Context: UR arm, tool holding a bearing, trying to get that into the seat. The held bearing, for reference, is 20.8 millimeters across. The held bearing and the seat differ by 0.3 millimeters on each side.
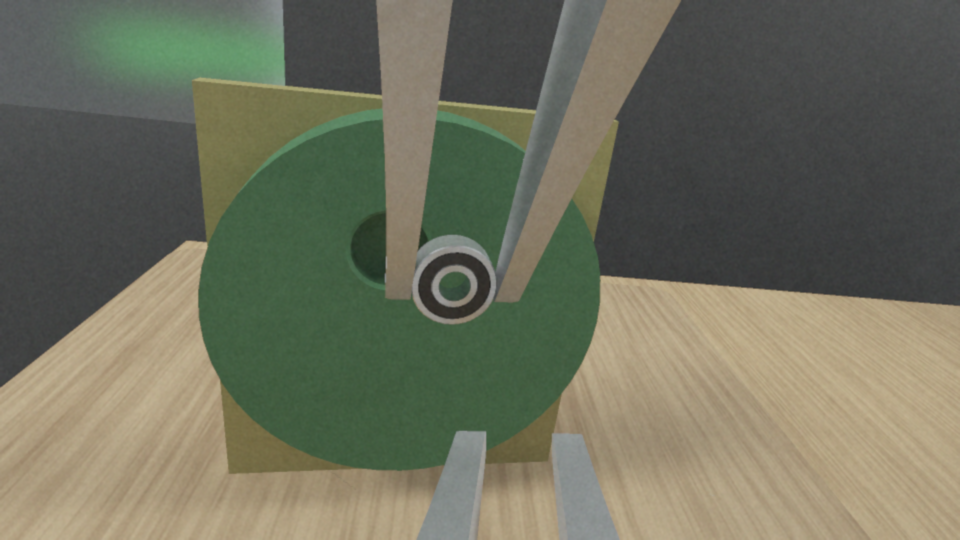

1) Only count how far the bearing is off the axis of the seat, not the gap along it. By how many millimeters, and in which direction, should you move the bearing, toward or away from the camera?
2.6 mm toward the camera
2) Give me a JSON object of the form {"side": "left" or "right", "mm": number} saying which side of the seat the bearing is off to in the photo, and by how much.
{"side": "right", "mm": 14.6}
